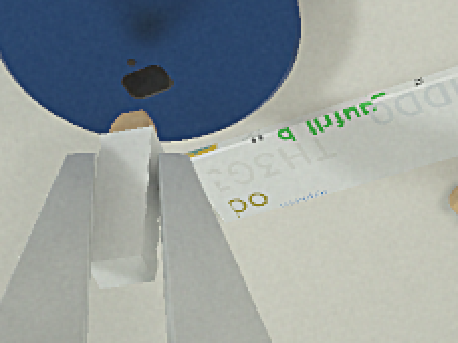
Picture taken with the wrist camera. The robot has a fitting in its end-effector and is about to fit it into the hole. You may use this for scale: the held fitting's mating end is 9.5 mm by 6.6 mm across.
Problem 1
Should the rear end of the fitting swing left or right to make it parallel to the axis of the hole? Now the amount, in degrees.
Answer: 1° left
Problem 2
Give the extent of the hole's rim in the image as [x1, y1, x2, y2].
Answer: [122, 65, 171, 98]
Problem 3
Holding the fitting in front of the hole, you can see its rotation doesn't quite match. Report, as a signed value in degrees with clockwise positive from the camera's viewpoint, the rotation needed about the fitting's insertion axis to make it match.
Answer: -13 degrees
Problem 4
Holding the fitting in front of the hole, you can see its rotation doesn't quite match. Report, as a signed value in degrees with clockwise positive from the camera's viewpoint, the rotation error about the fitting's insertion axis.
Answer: +13 degrees
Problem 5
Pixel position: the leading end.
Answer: x=135, y=118
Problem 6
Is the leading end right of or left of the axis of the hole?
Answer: left
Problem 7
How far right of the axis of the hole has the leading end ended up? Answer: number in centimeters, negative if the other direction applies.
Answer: -0.17
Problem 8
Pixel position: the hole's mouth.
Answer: x=147, y=82
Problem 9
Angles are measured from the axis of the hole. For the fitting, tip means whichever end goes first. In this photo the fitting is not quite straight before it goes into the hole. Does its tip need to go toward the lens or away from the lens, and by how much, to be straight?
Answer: Away from the lens, 2°
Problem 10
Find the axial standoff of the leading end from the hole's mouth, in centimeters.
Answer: 1.40
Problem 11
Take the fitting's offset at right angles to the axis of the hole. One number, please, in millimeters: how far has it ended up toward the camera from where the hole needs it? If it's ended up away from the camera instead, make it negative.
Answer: +1.9 mm
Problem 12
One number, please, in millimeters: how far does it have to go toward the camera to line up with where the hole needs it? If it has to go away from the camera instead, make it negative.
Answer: -1.9 mm
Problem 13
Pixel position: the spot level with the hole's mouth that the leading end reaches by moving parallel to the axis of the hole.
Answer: x=140, y=75
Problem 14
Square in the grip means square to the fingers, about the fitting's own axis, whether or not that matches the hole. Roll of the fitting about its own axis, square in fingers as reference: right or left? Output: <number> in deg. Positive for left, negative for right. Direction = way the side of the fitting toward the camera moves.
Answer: 18
